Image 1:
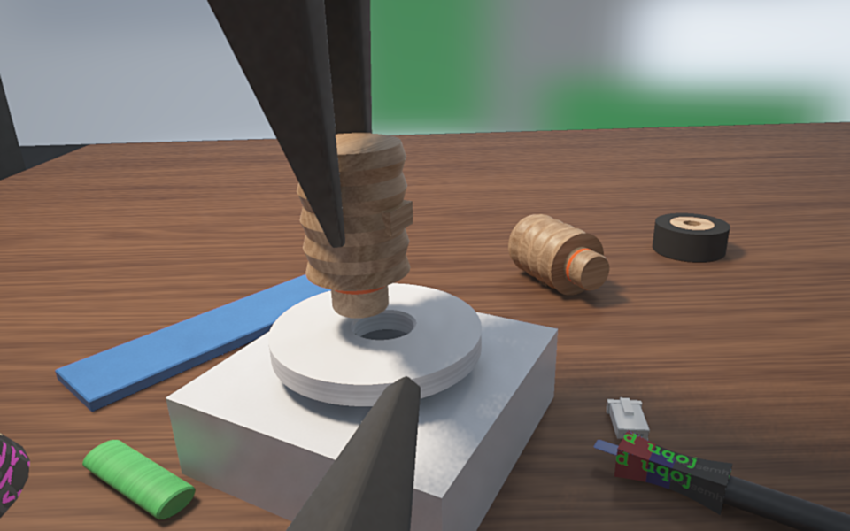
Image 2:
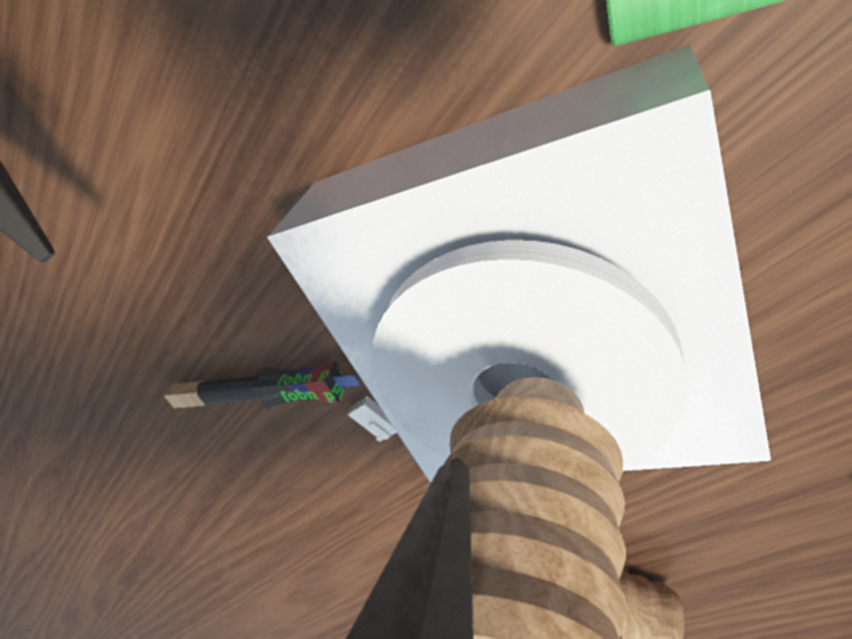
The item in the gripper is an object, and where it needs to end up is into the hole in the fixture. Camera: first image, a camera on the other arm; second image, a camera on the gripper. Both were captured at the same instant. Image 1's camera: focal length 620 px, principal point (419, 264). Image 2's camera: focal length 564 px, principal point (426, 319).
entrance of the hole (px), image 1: (383, 324)
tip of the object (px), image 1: (360, 305)
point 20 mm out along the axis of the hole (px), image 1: (380, 271)
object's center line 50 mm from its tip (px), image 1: (350, 163)
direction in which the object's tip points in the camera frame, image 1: [0.03, 0.92, 0.38]
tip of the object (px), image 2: (539, 407)
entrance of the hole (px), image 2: (515, 397)
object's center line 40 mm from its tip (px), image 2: (517, 579)
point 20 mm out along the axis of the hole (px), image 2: (504, 465)
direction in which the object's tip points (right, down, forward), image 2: [0.24, -0.62, 0.75]
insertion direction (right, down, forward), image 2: [0.24, -0.62, 0.74]
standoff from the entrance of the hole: 0.66 cm
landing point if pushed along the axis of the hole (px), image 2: (541, 386)
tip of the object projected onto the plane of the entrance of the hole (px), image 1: (362, 322)
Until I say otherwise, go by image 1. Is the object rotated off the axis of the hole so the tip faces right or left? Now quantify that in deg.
0°
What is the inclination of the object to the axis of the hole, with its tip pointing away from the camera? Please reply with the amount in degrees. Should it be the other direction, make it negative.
0
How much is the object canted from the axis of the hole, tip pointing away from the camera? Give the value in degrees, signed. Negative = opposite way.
0
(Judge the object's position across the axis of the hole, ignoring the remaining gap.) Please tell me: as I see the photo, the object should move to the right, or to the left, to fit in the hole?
To the right
